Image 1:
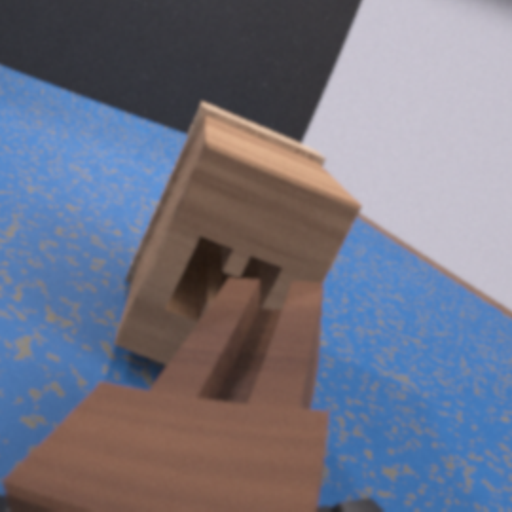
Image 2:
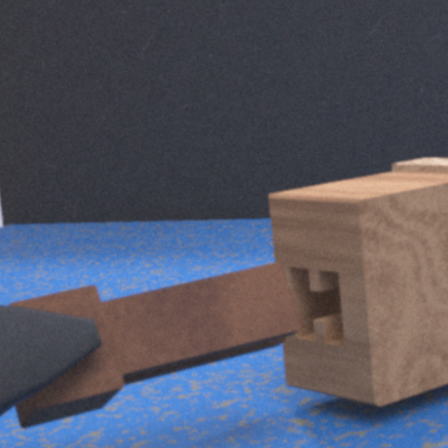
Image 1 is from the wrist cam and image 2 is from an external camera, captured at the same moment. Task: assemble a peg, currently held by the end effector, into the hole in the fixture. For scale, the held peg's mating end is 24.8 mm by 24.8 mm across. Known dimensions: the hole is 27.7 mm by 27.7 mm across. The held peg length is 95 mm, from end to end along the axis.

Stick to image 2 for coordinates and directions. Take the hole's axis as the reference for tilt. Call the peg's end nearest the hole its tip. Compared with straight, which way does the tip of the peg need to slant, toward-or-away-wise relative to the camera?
Away from the camera
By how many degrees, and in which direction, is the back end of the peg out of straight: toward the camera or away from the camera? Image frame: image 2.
16°, away from the camera
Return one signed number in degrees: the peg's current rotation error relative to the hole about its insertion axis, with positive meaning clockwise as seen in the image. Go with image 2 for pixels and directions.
-25
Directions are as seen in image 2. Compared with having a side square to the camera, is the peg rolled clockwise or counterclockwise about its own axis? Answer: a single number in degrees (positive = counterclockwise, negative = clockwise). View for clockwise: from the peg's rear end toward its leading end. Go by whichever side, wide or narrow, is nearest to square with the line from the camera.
11
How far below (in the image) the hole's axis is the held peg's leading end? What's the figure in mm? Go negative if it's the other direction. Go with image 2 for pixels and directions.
-4
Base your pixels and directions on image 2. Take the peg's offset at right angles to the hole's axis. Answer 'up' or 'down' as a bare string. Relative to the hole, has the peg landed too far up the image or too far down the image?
up
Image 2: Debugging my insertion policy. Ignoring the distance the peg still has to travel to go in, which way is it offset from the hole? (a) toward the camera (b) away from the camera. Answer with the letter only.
a
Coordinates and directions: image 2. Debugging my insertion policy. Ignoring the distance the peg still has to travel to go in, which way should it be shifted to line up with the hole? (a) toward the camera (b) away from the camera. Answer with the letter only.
b
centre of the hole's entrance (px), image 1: x=223, y=289
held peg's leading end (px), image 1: x=275, y=321
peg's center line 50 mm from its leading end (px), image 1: x=234, y=426
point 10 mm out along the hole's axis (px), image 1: x=224, y=303
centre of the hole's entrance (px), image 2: x=316, y=305
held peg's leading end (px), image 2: x=281, y=304
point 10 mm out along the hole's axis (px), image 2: x=296, y=311
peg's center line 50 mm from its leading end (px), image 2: x=147, y=336
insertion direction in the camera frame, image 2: [0.75, -0.17, 0.64]
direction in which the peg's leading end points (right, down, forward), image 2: [0.89, -0.20, 0.41]
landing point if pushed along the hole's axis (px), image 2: x=335, y=290
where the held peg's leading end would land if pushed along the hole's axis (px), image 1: x=265, y=283
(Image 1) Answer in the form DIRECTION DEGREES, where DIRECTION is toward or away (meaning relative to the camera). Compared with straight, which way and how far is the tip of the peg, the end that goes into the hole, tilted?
away 6
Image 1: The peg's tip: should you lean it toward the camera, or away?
toward
